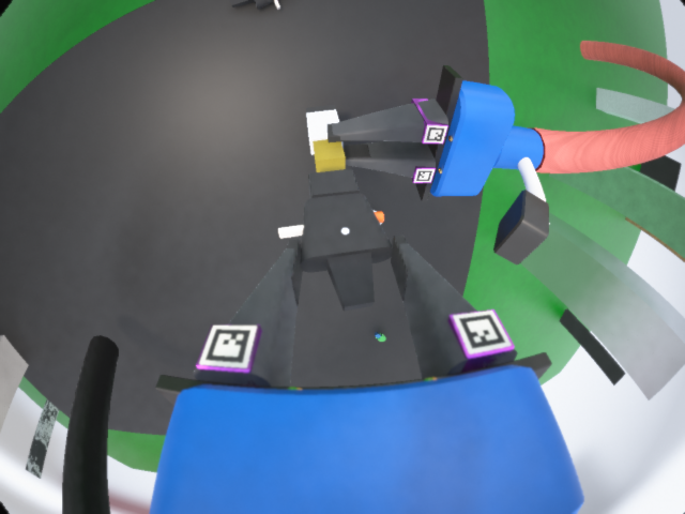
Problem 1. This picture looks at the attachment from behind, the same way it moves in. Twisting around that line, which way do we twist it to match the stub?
Counterclockwise.
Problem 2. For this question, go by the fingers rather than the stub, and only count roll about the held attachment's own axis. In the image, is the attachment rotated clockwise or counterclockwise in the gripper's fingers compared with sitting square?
clockwise
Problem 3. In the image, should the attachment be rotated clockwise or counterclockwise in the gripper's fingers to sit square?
counterclockwise
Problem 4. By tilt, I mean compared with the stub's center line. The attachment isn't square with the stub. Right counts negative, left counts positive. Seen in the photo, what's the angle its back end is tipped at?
-2°
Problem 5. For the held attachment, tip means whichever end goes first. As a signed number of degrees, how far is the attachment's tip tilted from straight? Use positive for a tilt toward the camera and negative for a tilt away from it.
+3°
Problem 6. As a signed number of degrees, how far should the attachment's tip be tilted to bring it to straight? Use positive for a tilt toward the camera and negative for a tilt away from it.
-3°
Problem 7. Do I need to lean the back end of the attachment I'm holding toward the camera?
Yes.
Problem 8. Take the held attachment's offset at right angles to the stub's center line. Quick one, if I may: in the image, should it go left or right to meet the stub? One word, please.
right
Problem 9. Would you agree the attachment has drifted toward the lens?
Yes
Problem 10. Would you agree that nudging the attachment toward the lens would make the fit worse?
Yes
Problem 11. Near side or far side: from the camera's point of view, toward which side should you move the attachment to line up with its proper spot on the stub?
Far side
